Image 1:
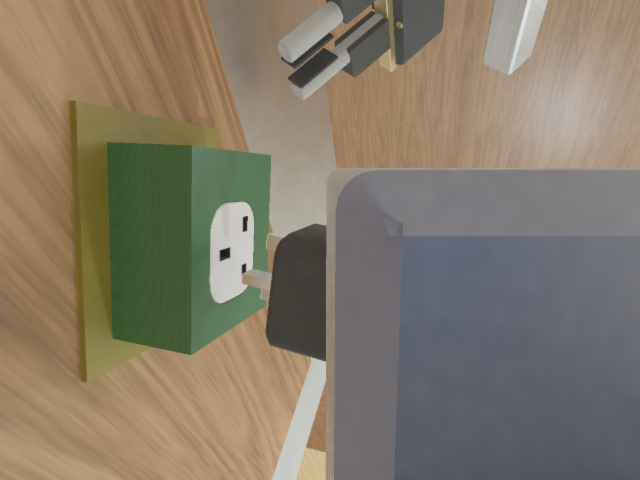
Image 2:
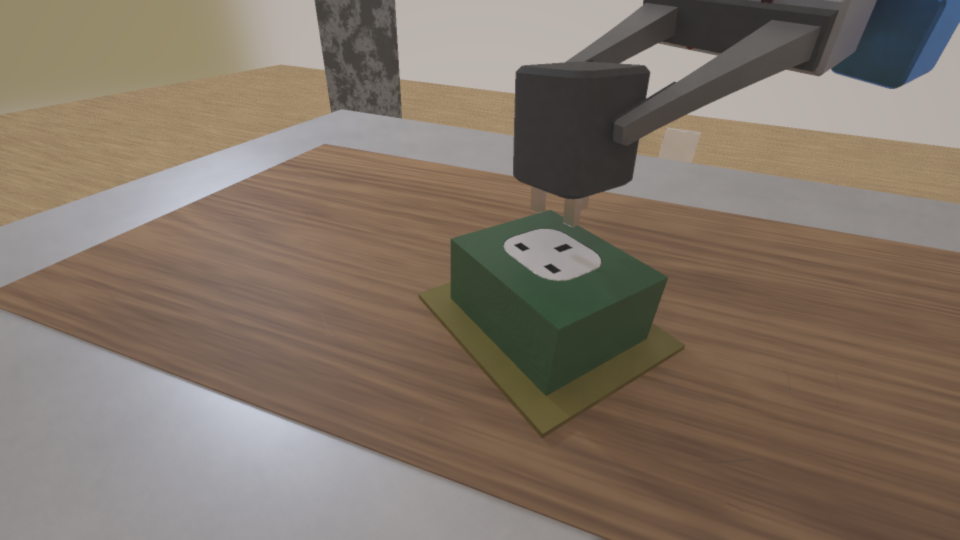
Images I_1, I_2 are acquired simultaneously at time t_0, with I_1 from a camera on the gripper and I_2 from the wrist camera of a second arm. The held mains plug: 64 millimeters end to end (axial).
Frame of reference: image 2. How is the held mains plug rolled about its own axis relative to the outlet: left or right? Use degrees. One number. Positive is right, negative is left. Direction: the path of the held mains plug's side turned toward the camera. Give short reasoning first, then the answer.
Across its leading end, its midline runs from (547, 204) to (590, 221)
Matched to the outlet, that would run from (548, 204) to (590, 222)
So it's rolled about 1° right
So: 1

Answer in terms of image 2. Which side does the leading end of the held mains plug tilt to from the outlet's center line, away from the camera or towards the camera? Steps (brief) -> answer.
If it were straight, the held mains plug would be seen about 65° from end-on
It's seen about 69° from end-on
Its back end leans 69 - 65 = 4° away from the camera, so its leading end points towards the camera
So: towards

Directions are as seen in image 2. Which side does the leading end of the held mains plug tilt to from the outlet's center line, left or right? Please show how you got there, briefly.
Leading end at (568, 212)
50 mm back along its center line: (578, 101)
If it were straight, that would be at (586, 103)
The difference has a component of 8.5 px left
At about 2.44 px/mm, that's 8.5 / 2.44 = 3.5 mm
Its back end leans asin(3.5 / 50) = 4° that way, so its leading end points right
So: right

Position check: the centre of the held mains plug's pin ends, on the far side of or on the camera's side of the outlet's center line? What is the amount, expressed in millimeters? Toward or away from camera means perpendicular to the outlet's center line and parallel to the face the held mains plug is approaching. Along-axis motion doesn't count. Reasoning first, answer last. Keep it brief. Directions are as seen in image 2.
Image 2: leading end at (568, 212), outlet at (551, 251)
Image 1: leading end at (255, 271), outlet at (234, 251)
Let g be the gap along the axis, d the offset away from image 2's camera, and s the offset to the right in image 2
s ≈ 4.6 mm
In image 2 it looks 19.7 mm out along the axis: 0.86 g + 0.51 d - 0.01 s = 19.7
In image 1 it looks 6.9 mm across the axis (down is positive): 0.82 d - 0.57 s = 6.9
Solving: g = 16.1 mm, d = 11.6 mm
So: 11.6 mm to the far side

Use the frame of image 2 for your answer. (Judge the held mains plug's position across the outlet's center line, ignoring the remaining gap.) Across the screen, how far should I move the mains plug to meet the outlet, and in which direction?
4.6 mm to the left

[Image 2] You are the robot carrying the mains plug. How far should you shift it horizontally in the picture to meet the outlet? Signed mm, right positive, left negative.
-4.6 mm
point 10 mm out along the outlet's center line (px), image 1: (254, 253)
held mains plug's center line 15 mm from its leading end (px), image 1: (289, 279)
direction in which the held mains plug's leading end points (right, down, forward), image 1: [-0.94, -0.19, 0.28]
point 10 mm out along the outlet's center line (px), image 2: (554, 233)
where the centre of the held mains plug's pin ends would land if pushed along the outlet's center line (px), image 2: (562, 241)
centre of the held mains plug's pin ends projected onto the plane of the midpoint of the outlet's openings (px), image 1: (219, 266)

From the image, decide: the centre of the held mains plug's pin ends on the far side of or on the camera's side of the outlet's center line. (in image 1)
camera's side

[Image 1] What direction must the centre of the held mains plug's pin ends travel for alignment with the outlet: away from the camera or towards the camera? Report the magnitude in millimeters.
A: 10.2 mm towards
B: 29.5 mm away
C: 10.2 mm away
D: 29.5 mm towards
C
